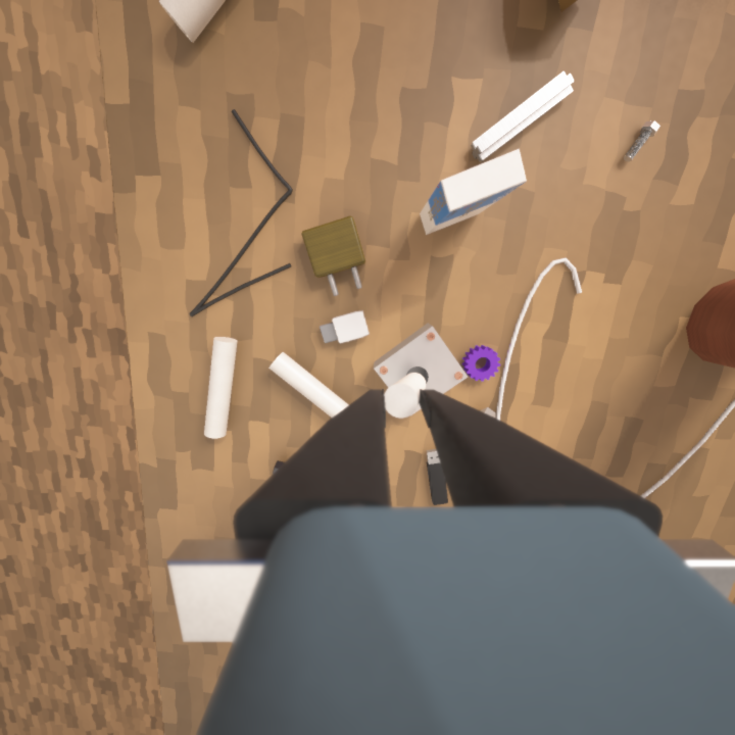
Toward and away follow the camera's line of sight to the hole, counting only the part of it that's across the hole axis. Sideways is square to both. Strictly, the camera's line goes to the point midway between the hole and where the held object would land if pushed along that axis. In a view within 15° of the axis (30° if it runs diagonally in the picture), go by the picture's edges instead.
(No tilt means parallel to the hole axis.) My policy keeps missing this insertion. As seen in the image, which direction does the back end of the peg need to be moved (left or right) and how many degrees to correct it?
Right, 6 degrees
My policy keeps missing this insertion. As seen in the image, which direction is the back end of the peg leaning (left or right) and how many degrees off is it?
Left, 6 degrees
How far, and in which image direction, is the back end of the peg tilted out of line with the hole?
6° to the left
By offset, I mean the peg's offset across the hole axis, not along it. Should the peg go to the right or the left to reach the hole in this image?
The right
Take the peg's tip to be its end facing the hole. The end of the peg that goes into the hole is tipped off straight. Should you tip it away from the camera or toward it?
toward
